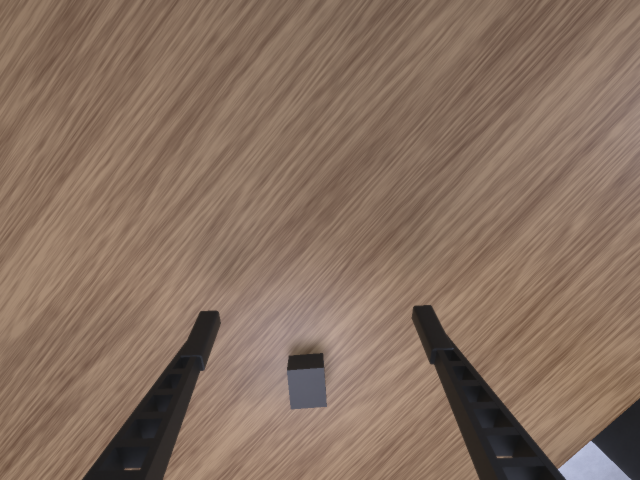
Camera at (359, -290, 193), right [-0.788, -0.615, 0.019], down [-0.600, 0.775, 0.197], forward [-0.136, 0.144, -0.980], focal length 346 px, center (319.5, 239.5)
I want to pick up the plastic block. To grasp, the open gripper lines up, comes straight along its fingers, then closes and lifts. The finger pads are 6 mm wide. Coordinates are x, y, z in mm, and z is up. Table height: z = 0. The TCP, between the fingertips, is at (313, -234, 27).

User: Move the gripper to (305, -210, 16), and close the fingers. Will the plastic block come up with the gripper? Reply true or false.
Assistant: false
